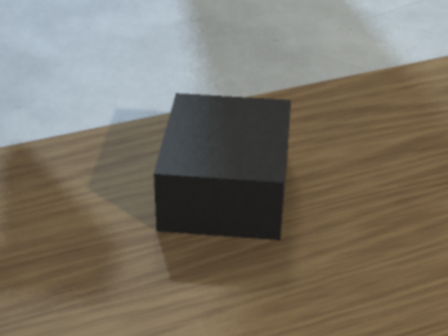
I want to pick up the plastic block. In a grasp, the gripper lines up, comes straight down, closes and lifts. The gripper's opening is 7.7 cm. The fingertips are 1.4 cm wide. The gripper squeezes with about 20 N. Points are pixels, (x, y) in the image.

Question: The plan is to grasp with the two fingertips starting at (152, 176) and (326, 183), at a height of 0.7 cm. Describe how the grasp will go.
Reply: It's held firmly, and lifts cleanly.
